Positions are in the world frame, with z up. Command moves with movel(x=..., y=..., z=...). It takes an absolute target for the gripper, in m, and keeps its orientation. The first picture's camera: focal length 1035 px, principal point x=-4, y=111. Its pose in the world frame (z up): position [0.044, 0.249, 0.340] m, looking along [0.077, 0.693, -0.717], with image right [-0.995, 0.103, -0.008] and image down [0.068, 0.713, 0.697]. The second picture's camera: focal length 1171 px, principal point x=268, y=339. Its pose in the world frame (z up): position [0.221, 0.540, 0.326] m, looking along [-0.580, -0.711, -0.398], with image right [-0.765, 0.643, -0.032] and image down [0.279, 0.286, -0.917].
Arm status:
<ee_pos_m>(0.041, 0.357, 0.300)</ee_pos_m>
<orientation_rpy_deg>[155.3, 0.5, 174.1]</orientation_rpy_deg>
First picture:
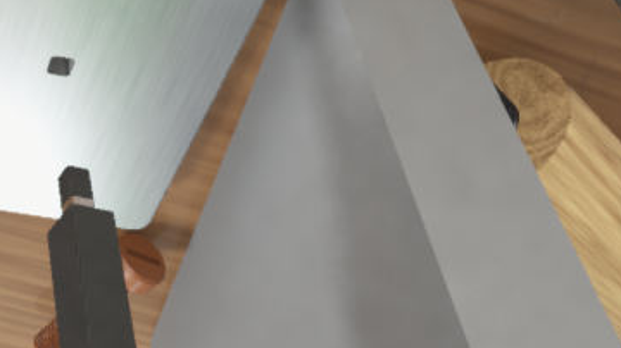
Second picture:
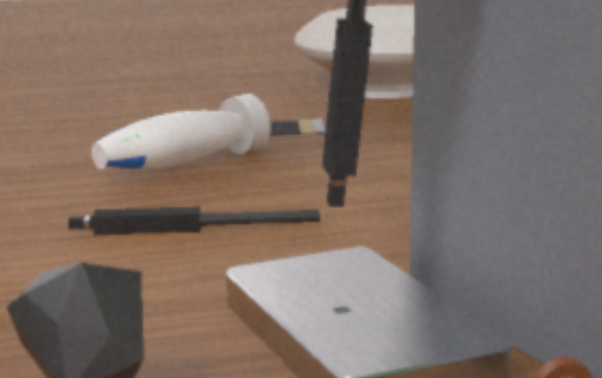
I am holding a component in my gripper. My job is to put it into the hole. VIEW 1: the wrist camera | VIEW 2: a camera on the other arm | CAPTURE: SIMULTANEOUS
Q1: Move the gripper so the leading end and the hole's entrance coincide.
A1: movel(x=0.042, y=0.360, z=0.275)
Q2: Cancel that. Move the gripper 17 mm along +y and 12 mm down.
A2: movel(x=0.041, y=0.374, z=0.288)
